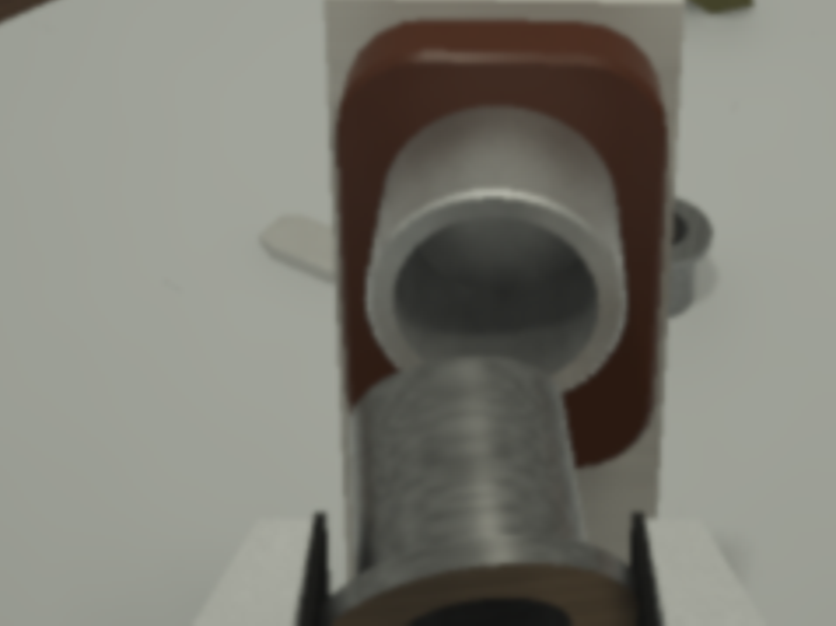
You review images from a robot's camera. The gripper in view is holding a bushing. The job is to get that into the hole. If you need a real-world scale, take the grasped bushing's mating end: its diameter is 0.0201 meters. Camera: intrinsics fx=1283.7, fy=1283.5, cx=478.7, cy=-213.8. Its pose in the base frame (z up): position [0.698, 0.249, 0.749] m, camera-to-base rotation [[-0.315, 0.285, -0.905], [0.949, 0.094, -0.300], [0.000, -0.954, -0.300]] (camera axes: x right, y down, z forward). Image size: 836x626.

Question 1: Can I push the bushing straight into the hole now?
Not yet. Swing the bushing's tail end 10° left and 18° toward the camera, pivoting on its leading end. Move the bushing 3 mm right and 5 mm toward the camera. Then slide it straight in.
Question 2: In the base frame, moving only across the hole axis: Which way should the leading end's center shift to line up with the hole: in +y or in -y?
+y
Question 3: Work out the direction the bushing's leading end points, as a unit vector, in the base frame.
[-0.86, -0.41, 0.32]
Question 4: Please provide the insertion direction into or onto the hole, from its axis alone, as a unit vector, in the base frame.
[-0.96, -0.28, 0.00]
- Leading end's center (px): (456, 415)
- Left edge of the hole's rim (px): (393, 297)
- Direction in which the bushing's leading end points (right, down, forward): [-0.12, -0.58, 0.80]
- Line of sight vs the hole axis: 39°
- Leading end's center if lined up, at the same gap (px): (493, 371)
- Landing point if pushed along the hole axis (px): (461, 346)
